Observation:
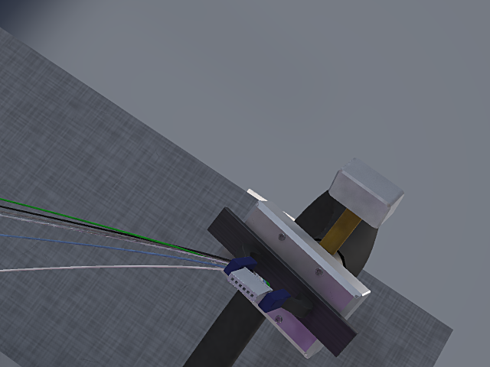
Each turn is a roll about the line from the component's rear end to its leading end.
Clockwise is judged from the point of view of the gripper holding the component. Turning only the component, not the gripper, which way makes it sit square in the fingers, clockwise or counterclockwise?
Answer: counterclockwise
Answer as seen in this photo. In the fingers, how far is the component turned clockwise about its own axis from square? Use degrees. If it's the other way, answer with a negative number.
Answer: -5
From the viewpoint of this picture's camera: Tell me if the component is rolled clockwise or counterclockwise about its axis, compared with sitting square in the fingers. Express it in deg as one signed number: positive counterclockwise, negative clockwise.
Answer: 5
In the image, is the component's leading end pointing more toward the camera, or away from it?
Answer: toward
